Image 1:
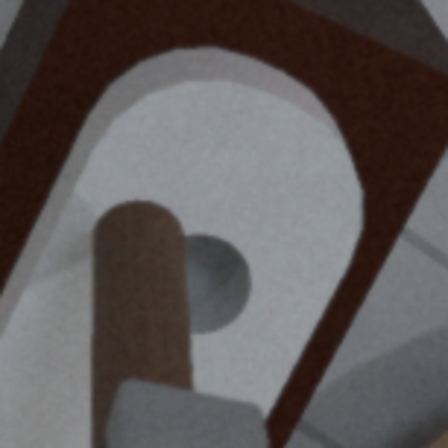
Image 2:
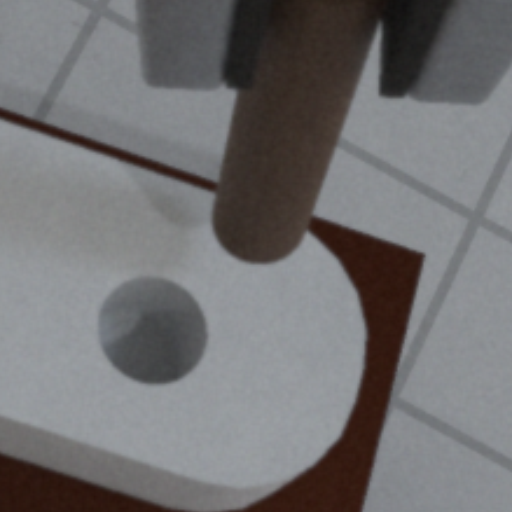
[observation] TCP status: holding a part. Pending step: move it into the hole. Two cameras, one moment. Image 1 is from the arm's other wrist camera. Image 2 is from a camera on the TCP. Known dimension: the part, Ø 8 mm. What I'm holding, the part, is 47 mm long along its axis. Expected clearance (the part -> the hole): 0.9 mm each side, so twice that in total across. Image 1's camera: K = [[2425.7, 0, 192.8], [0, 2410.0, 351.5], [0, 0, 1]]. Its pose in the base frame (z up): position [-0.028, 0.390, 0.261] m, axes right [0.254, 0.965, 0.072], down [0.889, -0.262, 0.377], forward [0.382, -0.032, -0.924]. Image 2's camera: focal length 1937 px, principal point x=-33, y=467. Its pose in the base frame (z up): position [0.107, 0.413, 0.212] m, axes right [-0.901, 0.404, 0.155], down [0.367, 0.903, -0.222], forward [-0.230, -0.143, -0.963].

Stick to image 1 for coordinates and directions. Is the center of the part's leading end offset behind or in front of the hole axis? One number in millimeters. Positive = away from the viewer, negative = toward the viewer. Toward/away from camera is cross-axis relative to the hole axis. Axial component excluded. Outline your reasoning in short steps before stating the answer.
Image 1: tip at x=138, y=240, hole at x=197, y=284
Image 2: tip at x=259, y=219, hole at x=152, y=330
Let g be the gap along the axis, d the offset away from image 1's camera, and s the offset to the right in image 1
s ≈ -4.5 mm
In image 1 it looks -4.8 mm out along the axis: 0.36 g + 0.93 d + 0.03 s = -4.8
In image 2 it looks 12.7 mm out along the axis: 0.38 g - 0.79 d - 0.48 s = 12.7
Solving: g = 9.6 mm, d = -8.7 mm
Answer: -8.7
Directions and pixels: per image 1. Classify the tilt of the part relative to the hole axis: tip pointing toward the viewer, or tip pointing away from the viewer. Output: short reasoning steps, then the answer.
Tip at x=138, y=240
20 mm back along its center line: x=142, y=370
If it were straight, that would be at x=151, y=325
The difference has a component of 45.0 px away from the viewer
At about 11.77 px/mm, that's 45.0 / 11.77 = 3.8 mm
Its tail end leans asin(3.8 / 20) = 11° that way, so its tip points toward the viewer
Answer: toward
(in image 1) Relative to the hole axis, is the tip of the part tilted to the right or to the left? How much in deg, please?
4° right
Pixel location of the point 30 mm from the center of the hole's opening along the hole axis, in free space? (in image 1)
x=225, y=417
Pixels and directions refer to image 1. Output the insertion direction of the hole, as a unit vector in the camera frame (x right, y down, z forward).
[-0.07, -0.38, 0.92]
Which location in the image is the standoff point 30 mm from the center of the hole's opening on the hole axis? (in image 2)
x=256, y=208
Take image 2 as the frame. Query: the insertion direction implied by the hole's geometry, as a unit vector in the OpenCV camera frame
[-0.16, 0.22, 0.96]
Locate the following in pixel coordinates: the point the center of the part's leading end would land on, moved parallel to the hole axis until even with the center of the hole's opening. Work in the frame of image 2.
x=226, y=256
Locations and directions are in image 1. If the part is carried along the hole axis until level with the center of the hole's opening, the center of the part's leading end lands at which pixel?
x=132, y=204
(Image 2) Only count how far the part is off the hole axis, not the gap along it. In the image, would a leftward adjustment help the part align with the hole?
Yes
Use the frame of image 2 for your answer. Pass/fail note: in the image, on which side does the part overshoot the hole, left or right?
Right
